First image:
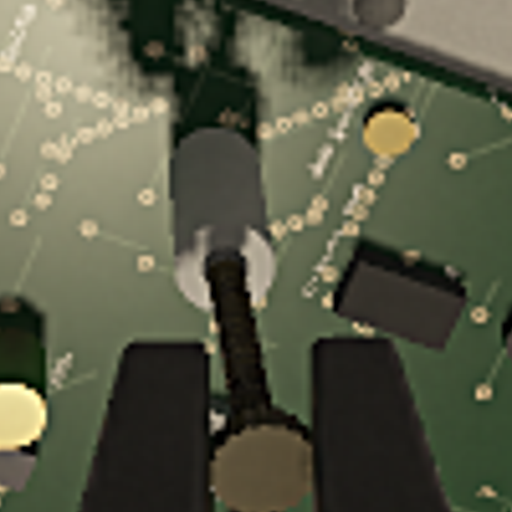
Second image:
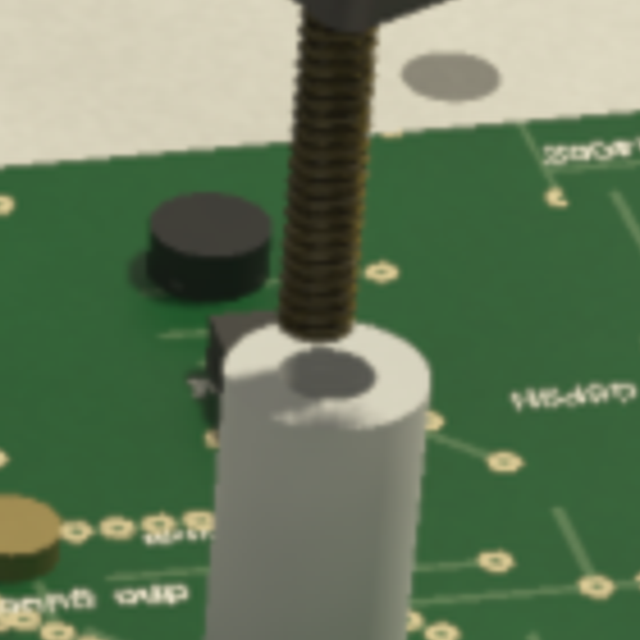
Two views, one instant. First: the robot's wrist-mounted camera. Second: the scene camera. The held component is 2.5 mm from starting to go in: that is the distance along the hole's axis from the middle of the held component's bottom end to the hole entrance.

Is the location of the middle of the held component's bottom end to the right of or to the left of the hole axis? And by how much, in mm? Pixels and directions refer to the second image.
0.6 mm left
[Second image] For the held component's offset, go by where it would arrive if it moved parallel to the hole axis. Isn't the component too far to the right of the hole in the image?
No
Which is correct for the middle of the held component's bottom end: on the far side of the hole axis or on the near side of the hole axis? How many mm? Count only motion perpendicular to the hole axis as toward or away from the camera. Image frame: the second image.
0.6 mm to the near side
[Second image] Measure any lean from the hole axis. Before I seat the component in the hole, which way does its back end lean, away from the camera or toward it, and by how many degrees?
Away from the camera, by 3.5 degrees.
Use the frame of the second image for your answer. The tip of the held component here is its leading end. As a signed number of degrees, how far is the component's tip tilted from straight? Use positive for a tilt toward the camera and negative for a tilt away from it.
+3.5°
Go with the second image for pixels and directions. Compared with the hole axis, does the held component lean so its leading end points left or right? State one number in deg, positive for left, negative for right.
-0.2
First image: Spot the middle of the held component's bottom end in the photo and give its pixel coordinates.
(226, 275)
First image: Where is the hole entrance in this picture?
(225, 268)
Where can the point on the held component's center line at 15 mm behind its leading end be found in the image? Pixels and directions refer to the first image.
(249, 396)
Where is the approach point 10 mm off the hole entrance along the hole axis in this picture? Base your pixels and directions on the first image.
(233, 340)
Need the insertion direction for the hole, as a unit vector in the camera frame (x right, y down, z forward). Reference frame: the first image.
[-0.05, -0.28, 0.96]
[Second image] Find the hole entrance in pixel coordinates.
(327, 374)
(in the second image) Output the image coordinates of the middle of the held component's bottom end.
(314, 327)
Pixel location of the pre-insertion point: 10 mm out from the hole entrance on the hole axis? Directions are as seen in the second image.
(346, 151)
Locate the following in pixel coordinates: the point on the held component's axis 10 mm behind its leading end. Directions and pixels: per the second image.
(333, 93)
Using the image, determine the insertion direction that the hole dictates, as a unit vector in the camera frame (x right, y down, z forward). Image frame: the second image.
[0.08, 0.82, 0.56]
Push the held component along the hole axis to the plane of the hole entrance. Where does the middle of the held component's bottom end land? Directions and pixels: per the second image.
(310, 381)
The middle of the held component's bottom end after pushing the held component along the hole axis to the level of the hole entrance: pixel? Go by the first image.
(224, 258)
